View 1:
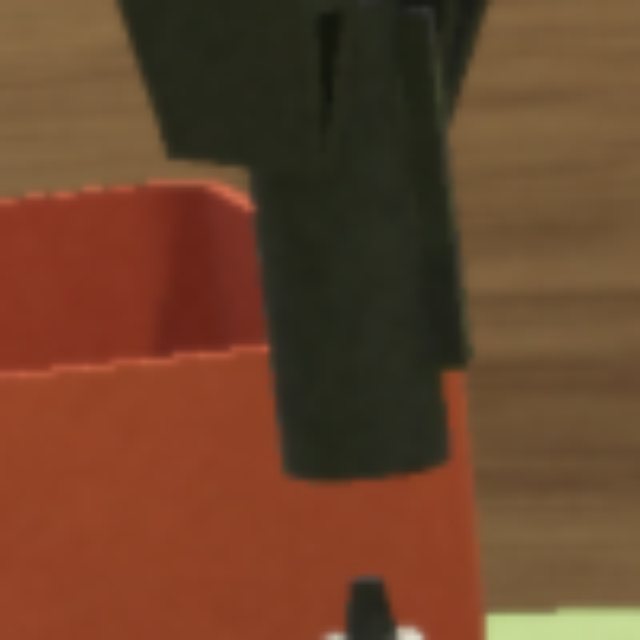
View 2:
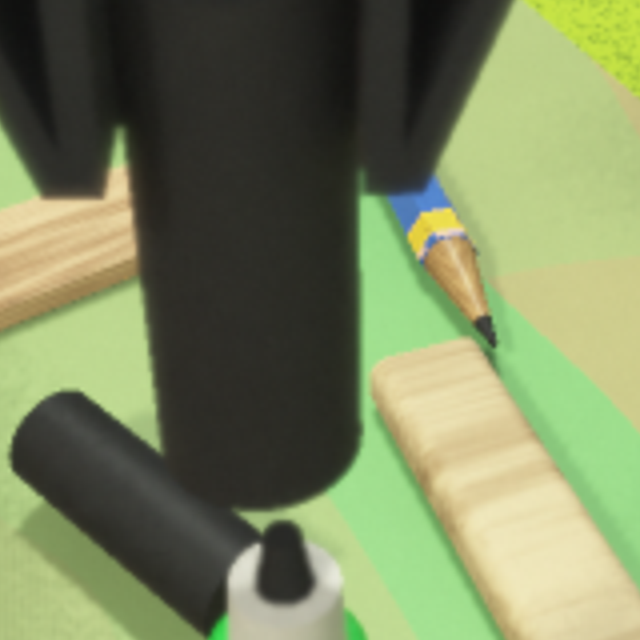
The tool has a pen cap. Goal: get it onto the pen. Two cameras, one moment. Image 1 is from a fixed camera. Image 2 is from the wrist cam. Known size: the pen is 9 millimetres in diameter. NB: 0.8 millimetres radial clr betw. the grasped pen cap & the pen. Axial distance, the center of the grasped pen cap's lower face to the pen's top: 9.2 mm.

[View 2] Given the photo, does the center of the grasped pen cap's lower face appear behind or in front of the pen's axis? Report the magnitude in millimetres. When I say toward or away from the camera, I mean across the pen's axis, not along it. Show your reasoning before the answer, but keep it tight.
View 2: bottom at (261, 436), pen at (282, 533)
View 1: bottom at (367, 467), pen at (366, 580)
Let g be the gap along the axis, d the offset away from view 2's camera, and s the offset to the right in view 2
s ≈ -1.1 mm
In view 2 it looks 6.4 mm out along the axis: 0.67 g + 0.74 d + 0.01 s = 6.4
In view 1 it looks 9.1 mm out along the axis: 0.98 g - 0.1 d - 0.18 s = 9.1
Solving: g = 9.1 mm, d = 0.4 mm
=> 0.4 mm behind
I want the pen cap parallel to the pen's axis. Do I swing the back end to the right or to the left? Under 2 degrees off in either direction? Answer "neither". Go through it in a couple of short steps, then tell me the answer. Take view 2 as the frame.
Bottom at (261, 436)
30 mm back along its center line: (236, 62)
If it were straight, that would be at (242, 52)
The difference has a component of 6.1 px to the left
At about 17.91 px/mm, that's 6.1 / 17.91 = 0.3 mm
Its back end leans asin(0.3 / 30) = 1° that way, so its bottom points to the right
=> neither
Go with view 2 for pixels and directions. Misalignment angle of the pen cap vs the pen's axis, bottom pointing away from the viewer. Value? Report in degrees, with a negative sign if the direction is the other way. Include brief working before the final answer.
If it were straight, the pen cap would be seen about 45° from end-on
It's seen about 43° from end-on
Its back end leans 45 - 43 = 2° toward the viewer, so its bottom points away from the viewer
=> 2
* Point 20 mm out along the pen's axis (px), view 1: (344, 339)
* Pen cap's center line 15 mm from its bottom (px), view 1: (346, 286)
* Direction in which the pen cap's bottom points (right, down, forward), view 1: [0.13, 0.99, 0.07]
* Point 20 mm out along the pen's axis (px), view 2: (273, 315)
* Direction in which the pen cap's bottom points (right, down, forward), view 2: [0.02, 0.80, 0.60]
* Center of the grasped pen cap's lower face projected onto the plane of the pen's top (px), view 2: (266, 530)
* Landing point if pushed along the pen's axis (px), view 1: (377, 577)
